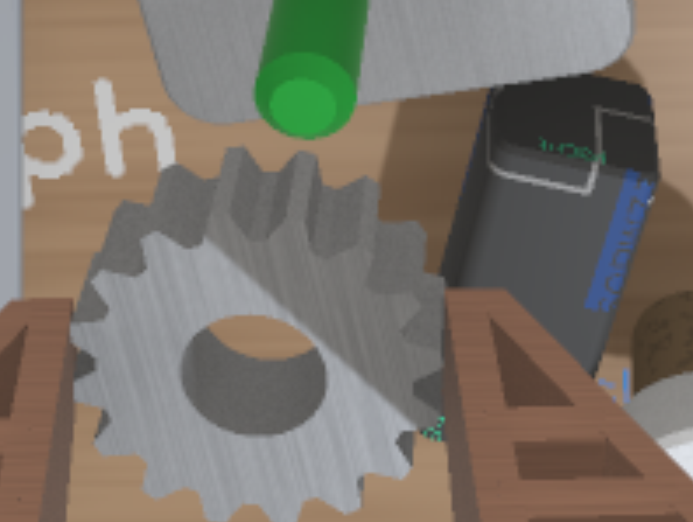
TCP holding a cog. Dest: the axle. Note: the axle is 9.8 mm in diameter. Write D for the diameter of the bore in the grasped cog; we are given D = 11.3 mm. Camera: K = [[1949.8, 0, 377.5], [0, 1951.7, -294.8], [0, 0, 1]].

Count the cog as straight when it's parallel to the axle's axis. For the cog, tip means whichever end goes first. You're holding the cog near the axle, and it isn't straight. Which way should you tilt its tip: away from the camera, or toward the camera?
toward

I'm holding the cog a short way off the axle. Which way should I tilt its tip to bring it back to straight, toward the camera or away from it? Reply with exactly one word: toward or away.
toward

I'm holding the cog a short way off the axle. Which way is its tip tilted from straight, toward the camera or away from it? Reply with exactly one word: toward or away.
away

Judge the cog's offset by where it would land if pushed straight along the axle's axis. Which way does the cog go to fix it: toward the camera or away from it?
Away from the camera, 0.7 mm.

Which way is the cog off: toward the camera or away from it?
Toward the camera, 0.7 mm.
